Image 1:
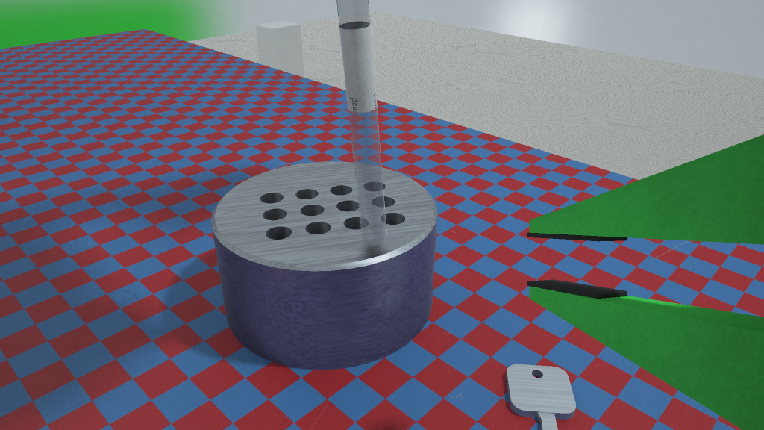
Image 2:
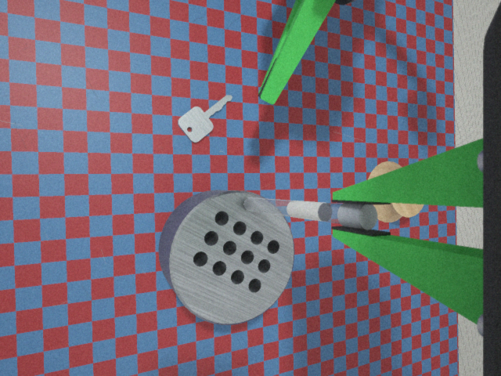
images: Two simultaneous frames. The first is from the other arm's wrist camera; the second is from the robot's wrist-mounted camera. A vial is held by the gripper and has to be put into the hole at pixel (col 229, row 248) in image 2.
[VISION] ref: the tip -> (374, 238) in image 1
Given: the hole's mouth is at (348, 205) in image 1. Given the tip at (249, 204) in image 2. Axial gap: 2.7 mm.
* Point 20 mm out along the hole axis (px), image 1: (347, 159)
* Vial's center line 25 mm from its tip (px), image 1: (368, 175)
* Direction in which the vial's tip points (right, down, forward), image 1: [0.07, 0.84, 0.53]
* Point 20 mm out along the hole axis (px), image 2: (241, 253)
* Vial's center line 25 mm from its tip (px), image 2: (269, 206)
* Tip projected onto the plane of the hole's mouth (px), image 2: (247, 203)
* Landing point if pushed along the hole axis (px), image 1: (374, 245)
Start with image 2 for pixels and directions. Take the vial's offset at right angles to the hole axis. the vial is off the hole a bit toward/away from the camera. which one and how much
away, 3.8 mm
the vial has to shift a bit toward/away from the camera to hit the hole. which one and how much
toward, 3.8 mm
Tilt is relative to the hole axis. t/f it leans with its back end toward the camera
false
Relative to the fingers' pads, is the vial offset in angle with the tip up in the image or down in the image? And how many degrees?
1° up
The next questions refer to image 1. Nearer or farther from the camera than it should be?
nearer
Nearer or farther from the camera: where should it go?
farther
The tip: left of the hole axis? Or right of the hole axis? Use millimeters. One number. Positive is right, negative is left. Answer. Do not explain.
9.7
